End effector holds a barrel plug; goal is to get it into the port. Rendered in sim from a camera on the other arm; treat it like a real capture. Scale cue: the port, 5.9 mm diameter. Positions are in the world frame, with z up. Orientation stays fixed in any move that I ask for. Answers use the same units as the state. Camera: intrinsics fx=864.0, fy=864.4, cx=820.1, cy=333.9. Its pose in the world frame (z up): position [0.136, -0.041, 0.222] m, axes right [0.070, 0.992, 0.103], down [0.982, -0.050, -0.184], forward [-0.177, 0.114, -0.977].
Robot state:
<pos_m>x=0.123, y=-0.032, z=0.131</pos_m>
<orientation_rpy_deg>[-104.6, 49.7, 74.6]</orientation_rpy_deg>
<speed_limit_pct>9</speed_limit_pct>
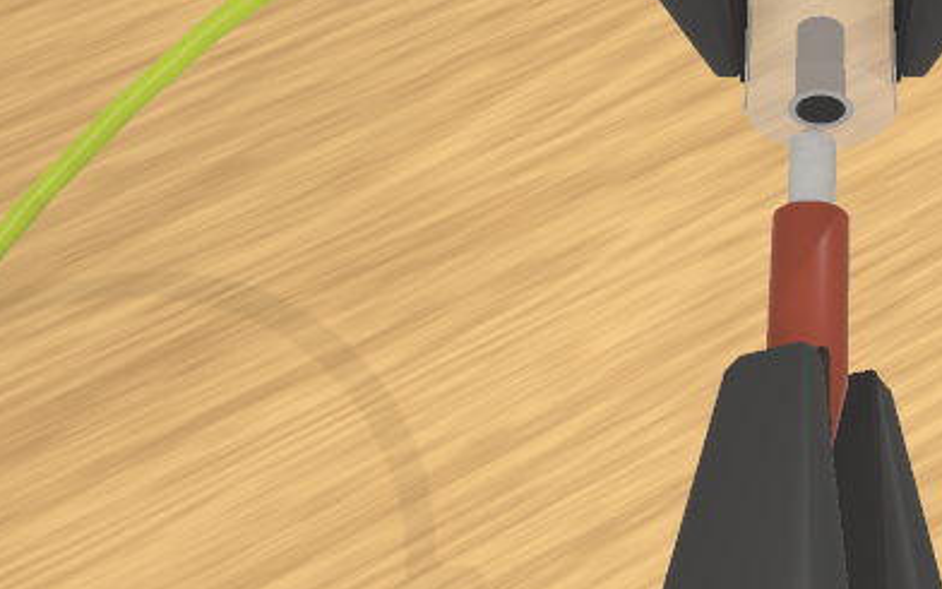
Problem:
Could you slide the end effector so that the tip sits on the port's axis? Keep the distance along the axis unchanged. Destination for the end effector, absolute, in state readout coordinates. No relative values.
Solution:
x=0.123, y=-0.031, z=0.133

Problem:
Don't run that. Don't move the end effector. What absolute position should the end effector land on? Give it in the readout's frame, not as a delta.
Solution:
x=0.123, y=-0.032, z=0.131
